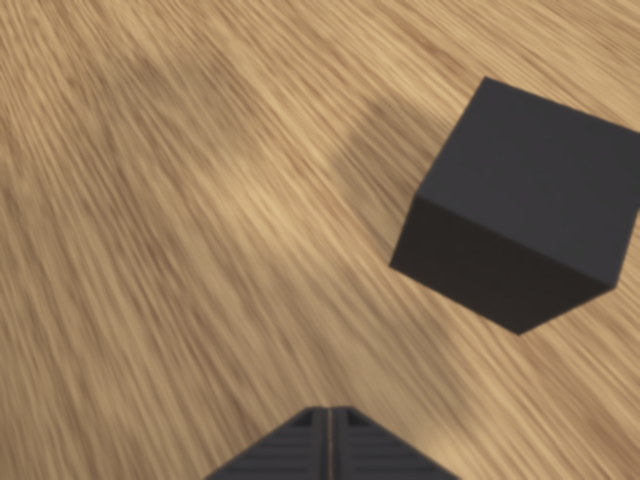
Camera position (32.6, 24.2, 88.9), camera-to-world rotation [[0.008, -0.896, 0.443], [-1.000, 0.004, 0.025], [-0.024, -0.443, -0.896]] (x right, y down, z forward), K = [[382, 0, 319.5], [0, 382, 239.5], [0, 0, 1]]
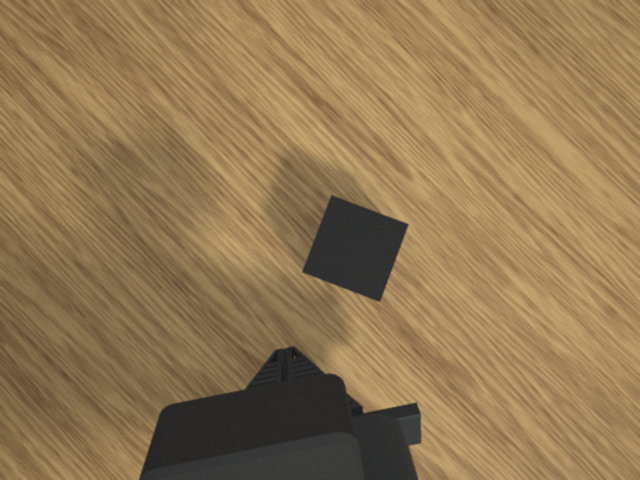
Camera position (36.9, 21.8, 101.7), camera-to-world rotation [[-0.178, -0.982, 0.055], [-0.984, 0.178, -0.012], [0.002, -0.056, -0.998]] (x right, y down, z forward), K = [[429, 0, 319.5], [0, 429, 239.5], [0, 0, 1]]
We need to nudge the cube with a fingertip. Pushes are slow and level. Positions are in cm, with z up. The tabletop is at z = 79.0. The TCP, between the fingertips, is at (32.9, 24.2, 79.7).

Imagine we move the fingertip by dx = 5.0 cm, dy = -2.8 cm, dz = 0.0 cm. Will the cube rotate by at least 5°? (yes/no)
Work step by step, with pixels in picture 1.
The push goes from (329, 416) to (431, 216).
In picture 1, it goes mostly up.
The center of mass is at (502, 213). Projected to the push's height, it's at (485, 234).
The push's line passes left of the center of mass.
Pushing up, left of the center of mass, turns it clockwise.
Answer: yes

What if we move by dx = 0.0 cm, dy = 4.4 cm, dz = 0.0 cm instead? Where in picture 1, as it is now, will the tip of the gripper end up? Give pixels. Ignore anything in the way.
(128, 415)
